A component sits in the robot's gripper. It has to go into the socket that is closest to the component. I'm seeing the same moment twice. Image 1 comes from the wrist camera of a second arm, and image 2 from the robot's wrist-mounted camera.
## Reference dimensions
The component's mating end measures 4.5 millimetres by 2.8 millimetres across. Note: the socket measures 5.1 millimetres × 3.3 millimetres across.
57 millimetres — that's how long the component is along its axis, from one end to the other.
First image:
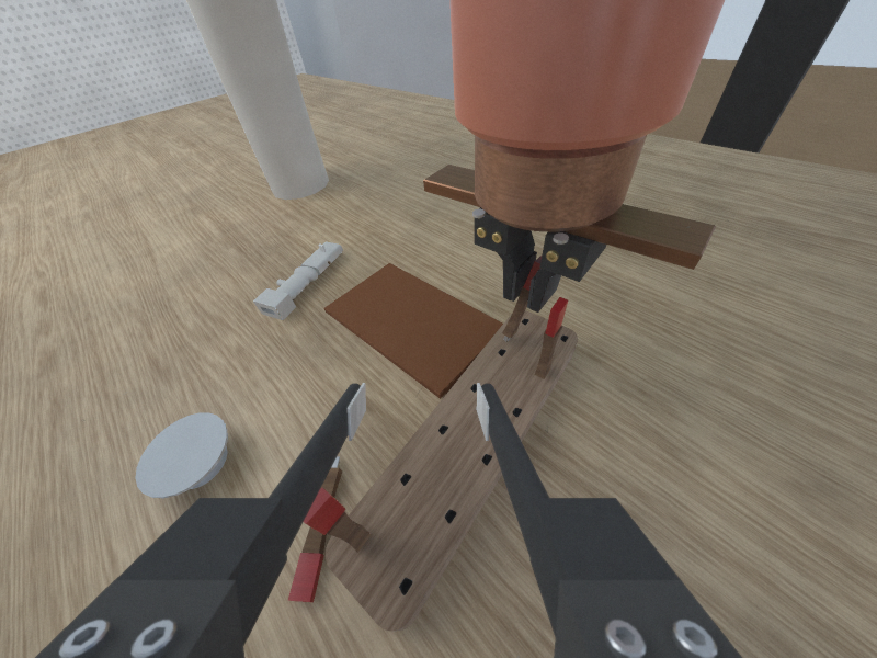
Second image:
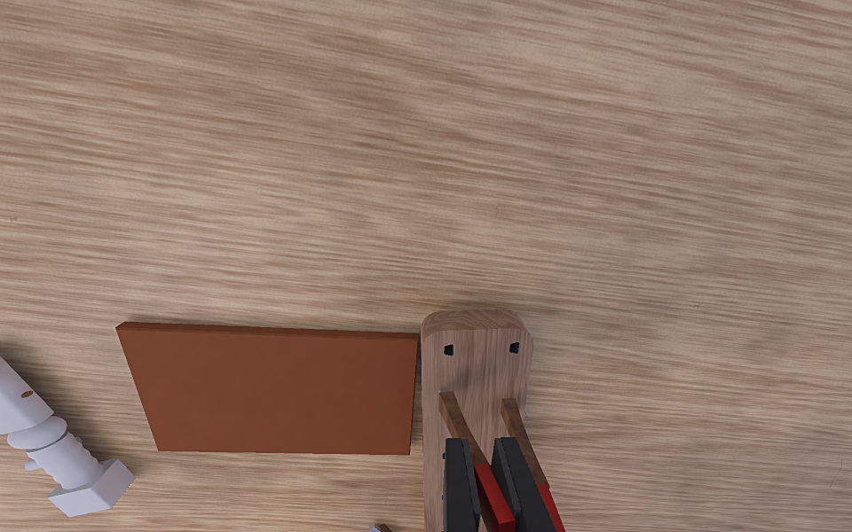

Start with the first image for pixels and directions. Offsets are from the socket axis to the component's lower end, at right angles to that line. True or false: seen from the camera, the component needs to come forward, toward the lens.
True
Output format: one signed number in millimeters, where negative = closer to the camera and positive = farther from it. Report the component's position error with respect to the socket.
9.4
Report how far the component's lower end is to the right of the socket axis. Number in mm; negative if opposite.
+1.9
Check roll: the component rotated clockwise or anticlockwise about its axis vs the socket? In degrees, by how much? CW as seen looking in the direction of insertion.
Unclear from this view: probably between 17° clockwise and 10° anticlockwise. I'd look again from closer, or from another side.
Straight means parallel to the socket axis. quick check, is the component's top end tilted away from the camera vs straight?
yes
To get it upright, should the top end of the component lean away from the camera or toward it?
toward
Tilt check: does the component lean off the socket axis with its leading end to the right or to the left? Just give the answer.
left
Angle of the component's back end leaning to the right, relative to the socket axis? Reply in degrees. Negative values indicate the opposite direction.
+13
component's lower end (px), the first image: (506, 339)
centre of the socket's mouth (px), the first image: (501, 352)
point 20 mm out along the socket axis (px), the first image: (503, 329)
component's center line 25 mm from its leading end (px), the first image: (520, 308)
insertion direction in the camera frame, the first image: [0.10, 0.67, 0.74]
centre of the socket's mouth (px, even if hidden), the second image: (447, 407)
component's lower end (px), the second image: (442, 391)
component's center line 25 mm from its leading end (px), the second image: (461, 436)
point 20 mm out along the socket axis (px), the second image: (453, 452)
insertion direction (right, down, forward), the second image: [-0.04, -0.38, 0.93]
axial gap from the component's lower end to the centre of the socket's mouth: 0.7 mm
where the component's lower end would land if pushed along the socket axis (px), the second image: (442, 390)
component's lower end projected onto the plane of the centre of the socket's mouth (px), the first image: (506, 340)
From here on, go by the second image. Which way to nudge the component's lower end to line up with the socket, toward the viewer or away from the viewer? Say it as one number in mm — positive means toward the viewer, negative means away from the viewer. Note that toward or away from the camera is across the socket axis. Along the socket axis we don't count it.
-9.5
